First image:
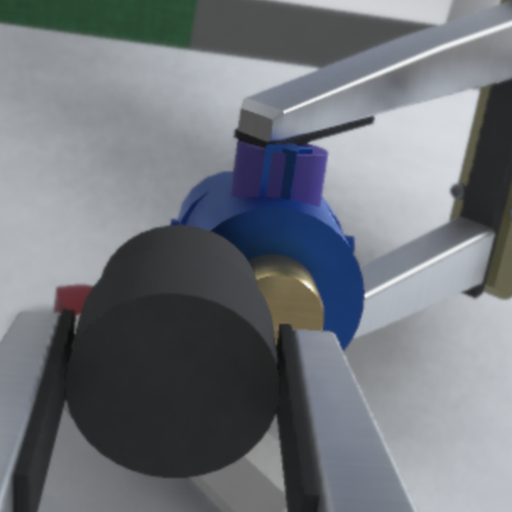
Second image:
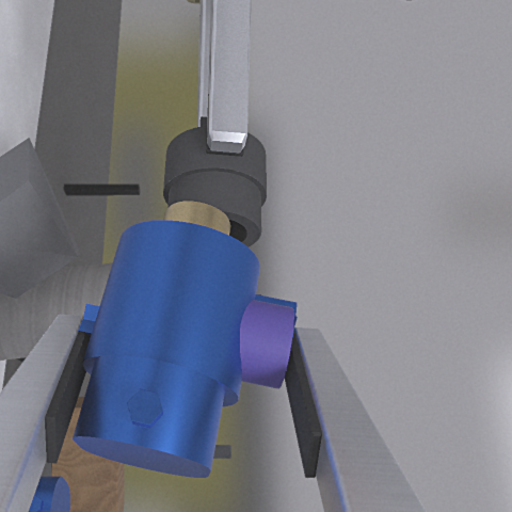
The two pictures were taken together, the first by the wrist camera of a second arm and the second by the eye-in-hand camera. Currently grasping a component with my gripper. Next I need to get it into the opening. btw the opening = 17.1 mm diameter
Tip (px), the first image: x=276, y=319
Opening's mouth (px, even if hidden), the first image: x=178, y=297
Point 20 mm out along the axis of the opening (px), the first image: x=182, y=240
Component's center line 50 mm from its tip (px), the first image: x=256, y=233
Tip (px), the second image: x=198, y=218
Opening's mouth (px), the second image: x=213, y=233
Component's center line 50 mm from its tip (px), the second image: x=145, y=447
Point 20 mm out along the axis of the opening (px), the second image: x=211, y=308
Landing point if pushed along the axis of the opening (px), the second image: x=198, y=200
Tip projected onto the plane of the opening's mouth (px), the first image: x=278, y=334
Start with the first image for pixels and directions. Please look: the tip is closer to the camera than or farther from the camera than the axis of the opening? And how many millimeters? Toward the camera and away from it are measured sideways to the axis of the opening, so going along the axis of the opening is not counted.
Farther, 6.9 mm
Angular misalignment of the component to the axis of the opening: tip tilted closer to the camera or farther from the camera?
Closer
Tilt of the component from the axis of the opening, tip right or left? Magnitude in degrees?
Right, 1°
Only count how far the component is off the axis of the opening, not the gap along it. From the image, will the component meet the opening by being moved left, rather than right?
Yes
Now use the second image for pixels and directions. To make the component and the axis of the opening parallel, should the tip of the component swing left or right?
Left
